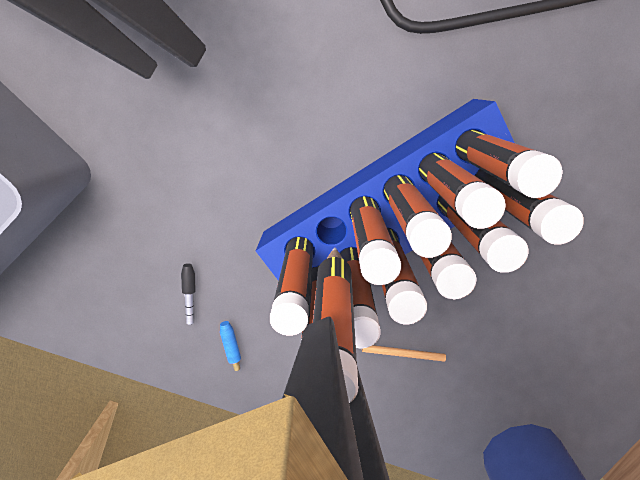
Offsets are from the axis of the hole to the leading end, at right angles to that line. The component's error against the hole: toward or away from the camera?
Away
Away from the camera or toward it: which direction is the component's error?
Away from the camera.
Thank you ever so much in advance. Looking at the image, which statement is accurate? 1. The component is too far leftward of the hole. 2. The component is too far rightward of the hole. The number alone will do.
2
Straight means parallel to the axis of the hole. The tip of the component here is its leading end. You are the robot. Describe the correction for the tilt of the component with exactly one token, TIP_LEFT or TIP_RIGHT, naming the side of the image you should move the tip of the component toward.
TIP_LEFT
